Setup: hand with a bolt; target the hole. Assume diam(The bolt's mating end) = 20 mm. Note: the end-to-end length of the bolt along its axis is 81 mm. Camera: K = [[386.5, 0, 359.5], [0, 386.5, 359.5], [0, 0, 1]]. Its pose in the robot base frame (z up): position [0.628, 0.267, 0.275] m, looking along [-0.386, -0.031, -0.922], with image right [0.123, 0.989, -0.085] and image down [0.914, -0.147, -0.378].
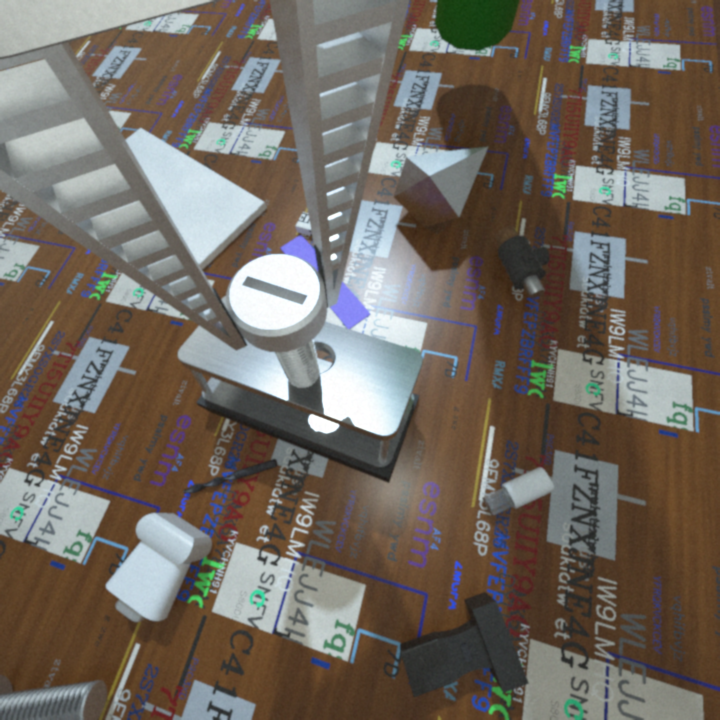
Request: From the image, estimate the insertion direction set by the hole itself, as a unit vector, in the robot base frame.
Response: [0.22, -0.12, -0.97]
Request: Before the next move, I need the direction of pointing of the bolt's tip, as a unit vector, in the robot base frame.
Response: [0.03, -0.09, -1.00]
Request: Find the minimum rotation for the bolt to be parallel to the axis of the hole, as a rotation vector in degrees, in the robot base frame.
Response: [-2, -11, 1]
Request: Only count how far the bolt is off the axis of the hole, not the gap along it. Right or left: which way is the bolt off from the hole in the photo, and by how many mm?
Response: Left, 8.4 mm
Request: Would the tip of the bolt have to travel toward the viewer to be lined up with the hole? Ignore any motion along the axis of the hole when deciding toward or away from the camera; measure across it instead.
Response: no
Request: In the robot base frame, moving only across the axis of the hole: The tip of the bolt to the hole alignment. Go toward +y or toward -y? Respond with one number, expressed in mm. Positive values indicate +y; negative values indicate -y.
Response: +7.0
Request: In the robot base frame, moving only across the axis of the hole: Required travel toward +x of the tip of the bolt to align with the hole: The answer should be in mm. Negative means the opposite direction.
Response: -11.8
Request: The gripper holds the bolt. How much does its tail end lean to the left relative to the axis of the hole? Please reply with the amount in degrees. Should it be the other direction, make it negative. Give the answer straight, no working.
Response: +3
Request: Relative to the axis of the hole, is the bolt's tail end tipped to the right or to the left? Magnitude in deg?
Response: 3° left
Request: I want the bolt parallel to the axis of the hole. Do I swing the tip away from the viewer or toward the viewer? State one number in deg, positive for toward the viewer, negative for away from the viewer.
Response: +11
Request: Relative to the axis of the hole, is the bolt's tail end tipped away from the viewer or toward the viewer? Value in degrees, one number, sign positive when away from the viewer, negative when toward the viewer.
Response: -11
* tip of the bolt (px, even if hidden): (303, 372)
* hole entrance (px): (315, 357)
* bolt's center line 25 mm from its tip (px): (296, 353)
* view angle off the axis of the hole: 36°
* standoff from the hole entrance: 3.7 mm
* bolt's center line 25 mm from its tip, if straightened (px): (297, 345)
